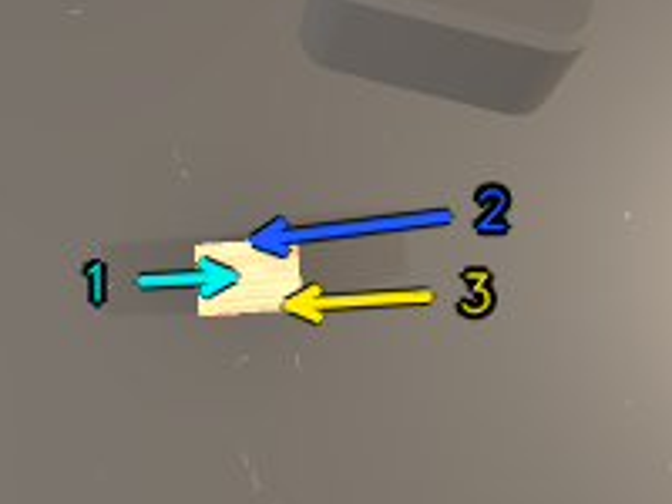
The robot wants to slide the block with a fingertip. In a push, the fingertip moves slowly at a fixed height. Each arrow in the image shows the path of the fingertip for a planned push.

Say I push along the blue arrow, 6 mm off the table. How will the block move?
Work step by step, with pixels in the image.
The push goes from (446, 216) to (256, 240).
In the image, it goes mostly left.
The center of mass is at (247, 276).
The push's line passes above the center of mass.
Pushing left, above the center of mass, turns it counterclockwise.
Answer: It slides, and turns counterclockwise by about 35° (seen from above).
